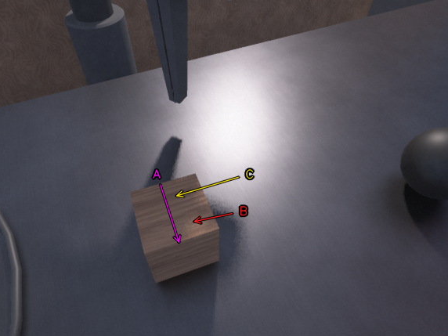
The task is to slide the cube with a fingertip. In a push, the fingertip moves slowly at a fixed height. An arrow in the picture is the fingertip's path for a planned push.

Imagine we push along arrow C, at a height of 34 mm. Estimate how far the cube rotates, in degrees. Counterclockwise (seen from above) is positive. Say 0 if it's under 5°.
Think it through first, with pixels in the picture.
The push goes from (238, 177) to (176, 195).
In the picture, it goes mostly left.
The center of mass is at (175, 227). Projected to the push's height, it's at (174, 220).
The push's line passes above the center of mass.
Pushing left, above the center of mass, turns it counterclockwise.
Answer: 32
